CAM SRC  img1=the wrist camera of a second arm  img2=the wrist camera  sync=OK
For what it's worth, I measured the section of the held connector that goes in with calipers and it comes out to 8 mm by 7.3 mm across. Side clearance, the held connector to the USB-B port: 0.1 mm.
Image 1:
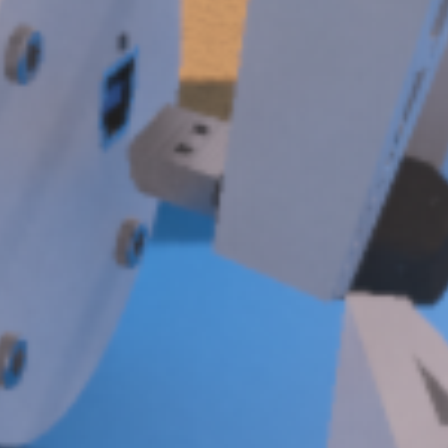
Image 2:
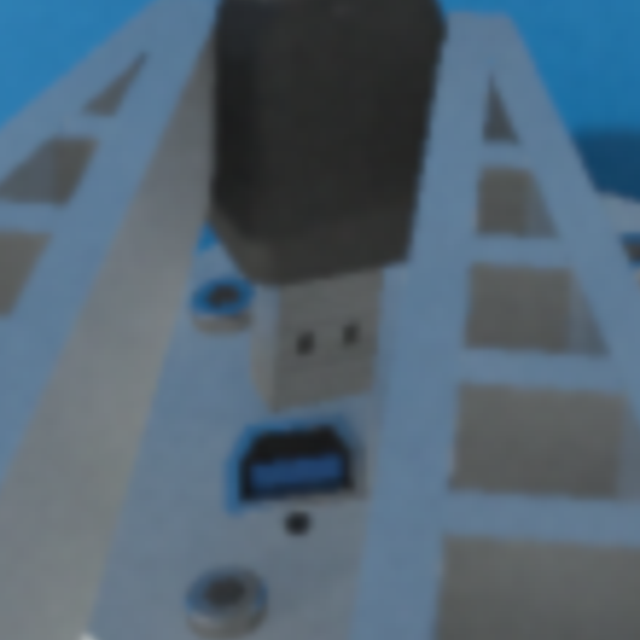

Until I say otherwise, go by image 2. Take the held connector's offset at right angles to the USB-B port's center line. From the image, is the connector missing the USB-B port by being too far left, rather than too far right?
No
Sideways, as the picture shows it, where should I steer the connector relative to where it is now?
Further left
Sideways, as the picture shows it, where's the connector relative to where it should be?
Too far right
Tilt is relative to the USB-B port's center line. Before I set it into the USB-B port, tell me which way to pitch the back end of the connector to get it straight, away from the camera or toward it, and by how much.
Toward the camera by 3°
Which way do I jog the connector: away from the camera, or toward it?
toward
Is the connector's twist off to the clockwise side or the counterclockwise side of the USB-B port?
counterclockwise
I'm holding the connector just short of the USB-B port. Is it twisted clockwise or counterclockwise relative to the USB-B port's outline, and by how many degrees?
Counterclockwise, 20 degrees.
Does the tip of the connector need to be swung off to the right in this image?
Yes.
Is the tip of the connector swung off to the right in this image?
No.
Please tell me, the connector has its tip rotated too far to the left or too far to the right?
Too far to the left.
